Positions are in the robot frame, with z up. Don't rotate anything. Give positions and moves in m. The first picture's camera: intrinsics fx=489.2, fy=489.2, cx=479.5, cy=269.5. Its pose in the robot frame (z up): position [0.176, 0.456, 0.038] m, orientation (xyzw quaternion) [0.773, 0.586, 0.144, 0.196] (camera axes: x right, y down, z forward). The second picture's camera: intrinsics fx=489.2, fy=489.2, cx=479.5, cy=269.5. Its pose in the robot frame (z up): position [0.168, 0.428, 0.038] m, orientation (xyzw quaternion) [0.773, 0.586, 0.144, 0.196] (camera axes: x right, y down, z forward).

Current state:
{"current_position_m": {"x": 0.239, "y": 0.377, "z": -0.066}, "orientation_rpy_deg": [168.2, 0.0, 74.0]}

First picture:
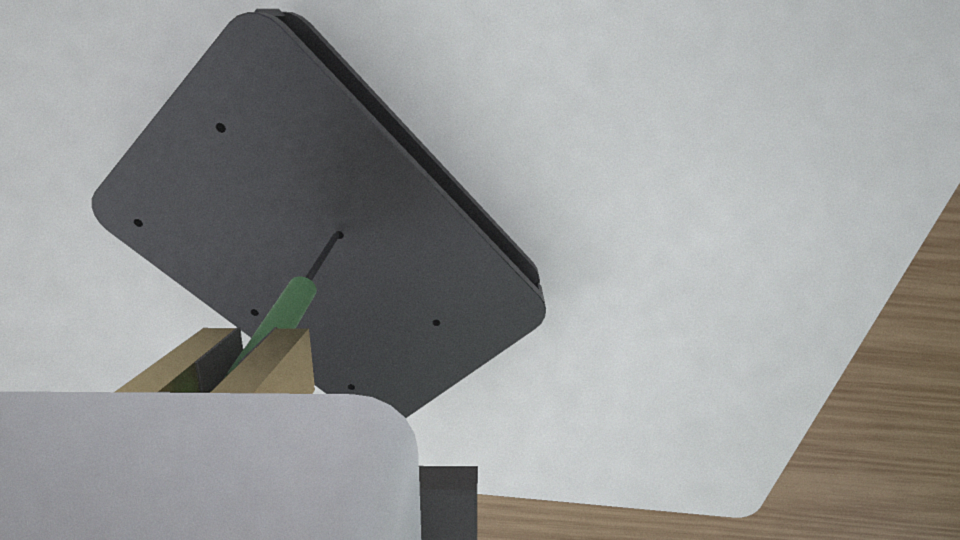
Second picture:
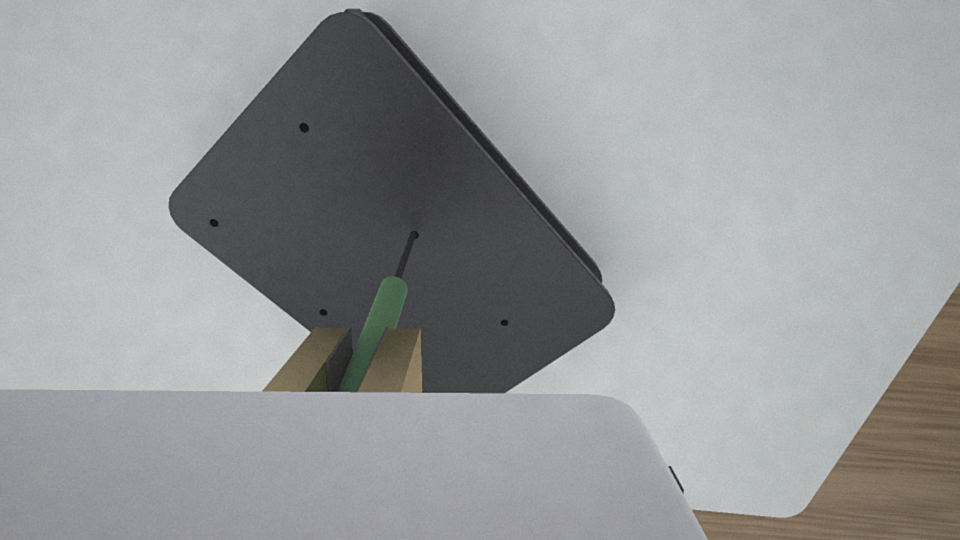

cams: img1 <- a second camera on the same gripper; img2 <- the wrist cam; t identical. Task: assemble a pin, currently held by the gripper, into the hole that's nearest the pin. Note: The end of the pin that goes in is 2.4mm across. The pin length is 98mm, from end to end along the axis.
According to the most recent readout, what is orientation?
[168.2, 0.0, 74.0]
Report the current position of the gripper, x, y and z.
{"x": 0.239, "y": 0.377, "z": -0.066}
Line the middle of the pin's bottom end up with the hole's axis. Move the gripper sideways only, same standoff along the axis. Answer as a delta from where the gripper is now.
{"x": 0.002, "y": 0.000, "z": 0.000}
